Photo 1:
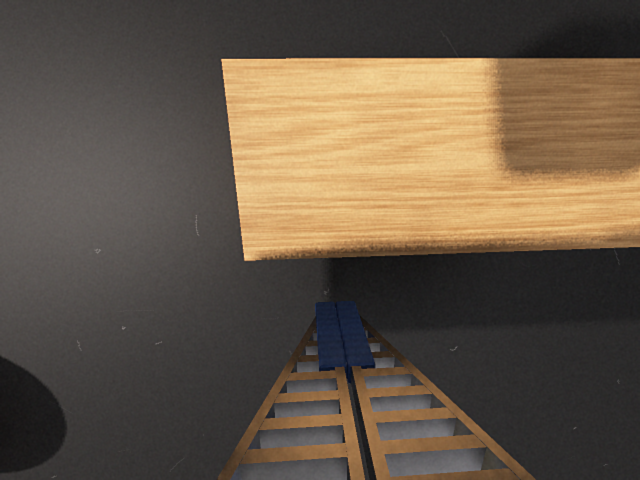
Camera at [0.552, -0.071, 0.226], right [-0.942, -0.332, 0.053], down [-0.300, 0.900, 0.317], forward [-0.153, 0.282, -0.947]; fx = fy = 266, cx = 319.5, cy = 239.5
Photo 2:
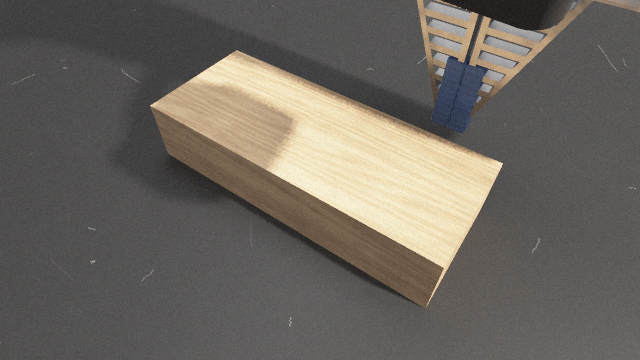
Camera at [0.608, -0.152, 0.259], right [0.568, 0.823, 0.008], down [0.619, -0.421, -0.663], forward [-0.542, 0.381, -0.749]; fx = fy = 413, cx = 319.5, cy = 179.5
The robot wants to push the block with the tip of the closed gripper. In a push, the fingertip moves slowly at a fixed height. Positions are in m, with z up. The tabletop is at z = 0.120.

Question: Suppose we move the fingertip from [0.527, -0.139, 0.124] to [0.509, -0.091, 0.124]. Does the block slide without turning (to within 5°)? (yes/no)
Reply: yes
